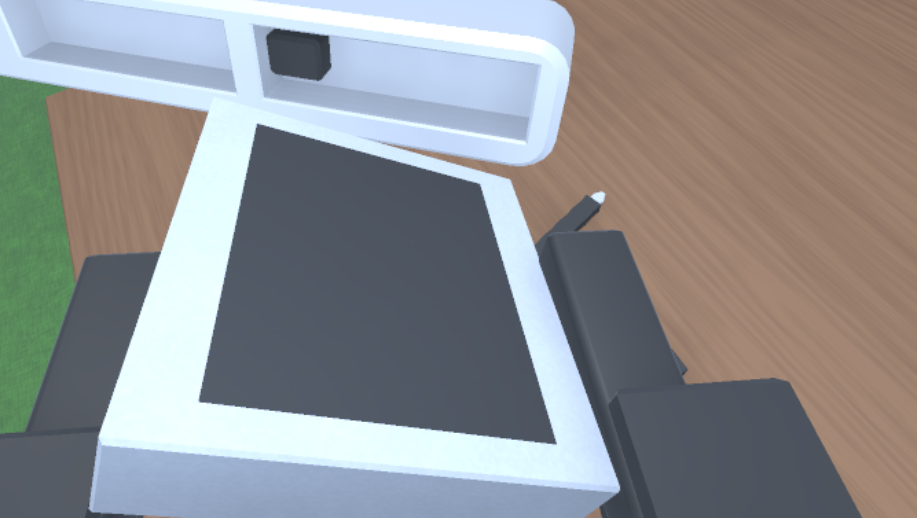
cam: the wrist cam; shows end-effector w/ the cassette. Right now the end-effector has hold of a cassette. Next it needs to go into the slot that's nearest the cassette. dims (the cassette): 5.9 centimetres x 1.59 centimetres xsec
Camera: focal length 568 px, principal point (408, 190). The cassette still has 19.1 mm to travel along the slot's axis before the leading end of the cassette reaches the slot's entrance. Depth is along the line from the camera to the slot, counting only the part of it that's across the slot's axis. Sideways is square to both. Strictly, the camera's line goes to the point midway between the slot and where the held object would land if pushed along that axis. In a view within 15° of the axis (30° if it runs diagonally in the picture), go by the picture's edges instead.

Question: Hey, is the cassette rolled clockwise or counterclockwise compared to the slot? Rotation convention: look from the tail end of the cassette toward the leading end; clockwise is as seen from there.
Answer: clockwise
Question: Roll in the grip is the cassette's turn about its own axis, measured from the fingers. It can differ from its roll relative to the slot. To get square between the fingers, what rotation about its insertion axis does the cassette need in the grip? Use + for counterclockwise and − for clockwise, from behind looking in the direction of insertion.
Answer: 21°
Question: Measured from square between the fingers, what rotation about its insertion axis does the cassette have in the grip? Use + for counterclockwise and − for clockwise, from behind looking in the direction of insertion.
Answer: -21°
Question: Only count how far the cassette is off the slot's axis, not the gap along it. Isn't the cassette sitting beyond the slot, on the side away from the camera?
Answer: Yes
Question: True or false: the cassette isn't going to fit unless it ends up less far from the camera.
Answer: True
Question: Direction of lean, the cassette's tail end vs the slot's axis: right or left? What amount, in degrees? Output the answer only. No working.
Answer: right, 19 degrees
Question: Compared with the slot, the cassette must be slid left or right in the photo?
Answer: Left
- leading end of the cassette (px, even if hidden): (360, 171)
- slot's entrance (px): (387, 84)
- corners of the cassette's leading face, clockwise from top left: (216, 98), (506, 179), (474, 229), (202, 163)
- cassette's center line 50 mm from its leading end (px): (370, 406)
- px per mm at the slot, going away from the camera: 4.0
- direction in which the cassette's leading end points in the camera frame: [-0.09, -0.64, 0.77]
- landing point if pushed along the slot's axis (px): (389, 122)
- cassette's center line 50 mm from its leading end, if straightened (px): (233, 390)
